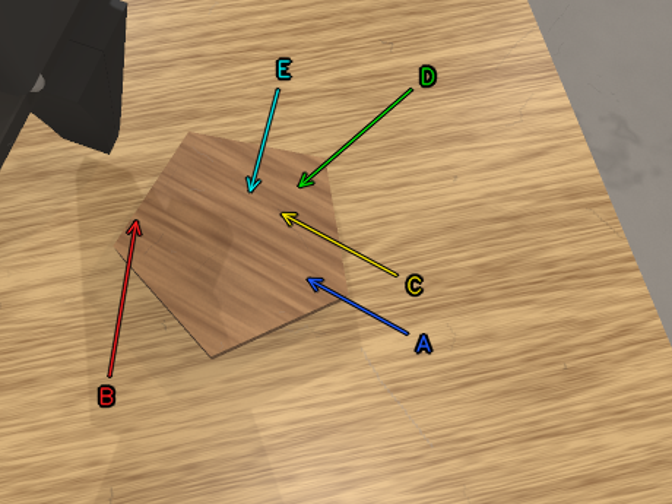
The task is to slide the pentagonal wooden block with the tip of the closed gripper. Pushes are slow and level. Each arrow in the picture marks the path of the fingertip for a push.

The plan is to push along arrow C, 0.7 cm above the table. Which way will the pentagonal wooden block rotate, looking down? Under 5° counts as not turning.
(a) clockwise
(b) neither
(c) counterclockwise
c

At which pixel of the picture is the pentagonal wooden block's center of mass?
(236, 239)

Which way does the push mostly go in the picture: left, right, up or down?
left

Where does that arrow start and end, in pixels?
From (396, 275) to (282, 214)
